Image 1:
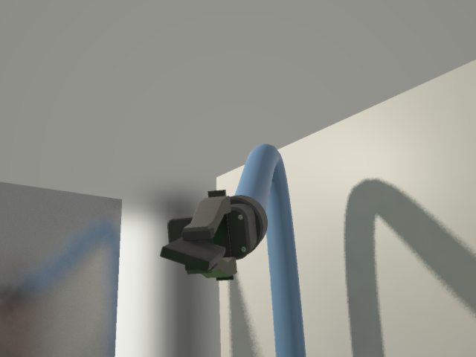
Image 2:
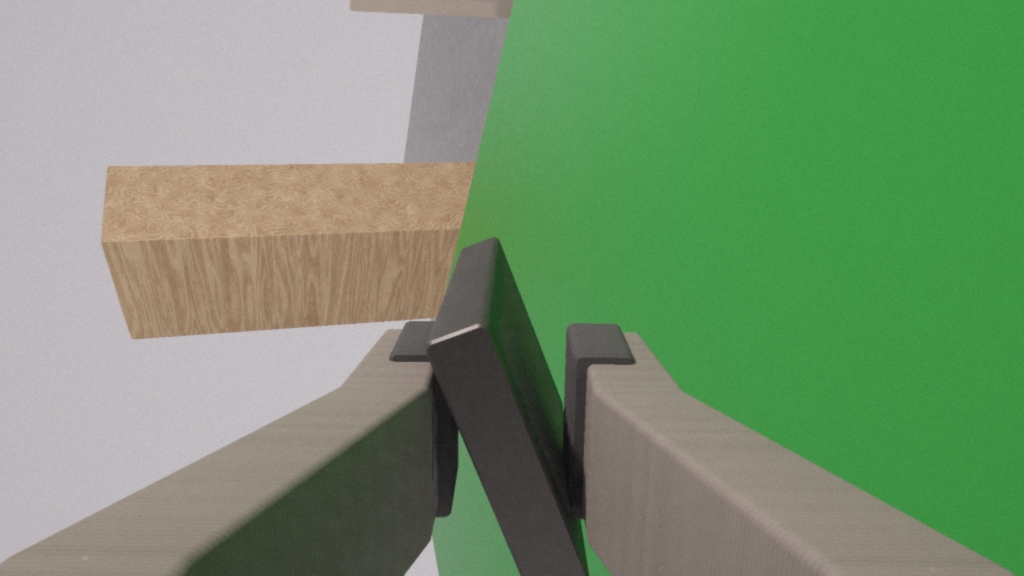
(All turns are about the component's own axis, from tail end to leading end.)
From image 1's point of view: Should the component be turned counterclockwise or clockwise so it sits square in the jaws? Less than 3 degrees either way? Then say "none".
counterclockwise

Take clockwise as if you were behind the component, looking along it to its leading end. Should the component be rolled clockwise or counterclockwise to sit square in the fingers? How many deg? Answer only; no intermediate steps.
clockwise, 22 degrees
